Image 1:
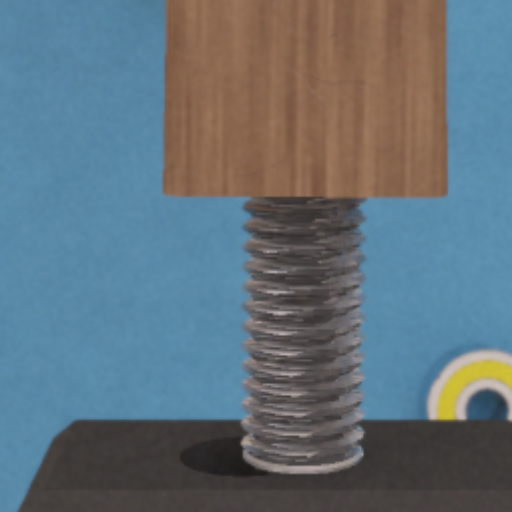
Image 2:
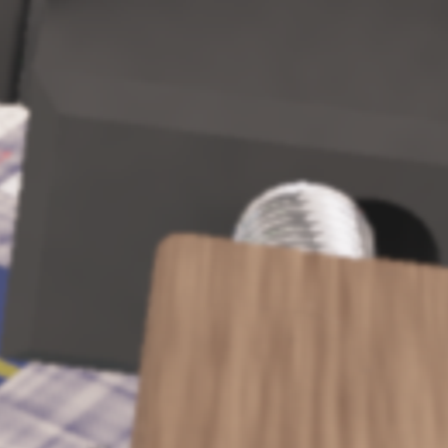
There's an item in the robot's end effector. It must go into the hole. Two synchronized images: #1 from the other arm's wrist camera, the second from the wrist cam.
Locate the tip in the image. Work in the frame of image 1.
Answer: (302, 458)
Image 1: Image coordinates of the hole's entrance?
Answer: (244, 456)
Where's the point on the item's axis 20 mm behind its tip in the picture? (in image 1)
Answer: (304, 211)
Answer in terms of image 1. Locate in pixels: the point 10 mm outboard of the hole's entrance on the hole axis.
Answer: (243, 335)
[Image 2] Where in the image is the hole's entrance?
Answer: (366, 265)
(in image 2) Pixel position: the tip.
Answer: (302, 243)
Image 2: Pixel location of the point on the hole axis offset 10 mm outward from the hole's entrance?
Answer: (370, 330)
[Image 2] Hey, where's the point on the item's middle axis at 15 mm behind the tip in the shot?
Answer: (302, 342)
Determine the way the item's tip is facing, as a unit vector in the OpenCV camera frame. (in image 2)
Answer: [0.02, -0.38, 0.93]
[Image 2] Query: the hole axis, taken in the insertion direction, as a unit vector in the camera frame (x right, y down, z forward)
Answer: [0.02, -0.38, 0.93]
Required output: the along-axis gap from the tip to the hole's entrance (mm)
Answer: 0
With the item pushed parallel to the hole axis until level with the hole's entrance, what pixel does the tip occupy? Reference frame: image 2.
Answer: (302, 242)
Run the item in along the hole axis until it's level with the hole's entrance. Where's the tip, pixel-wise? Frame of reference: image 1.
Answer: (302, 460)
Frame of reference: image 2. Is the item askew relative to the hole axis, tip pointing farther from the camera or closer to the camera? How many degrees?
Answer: 0 degrees
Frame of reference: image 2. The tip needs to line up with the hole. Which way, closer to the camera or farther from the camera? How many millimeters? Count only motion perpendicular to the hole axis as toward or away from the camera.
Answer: 2 mm farther
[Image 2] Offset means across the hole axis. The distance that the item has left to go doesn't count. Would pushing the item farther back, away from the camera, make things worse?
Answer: No
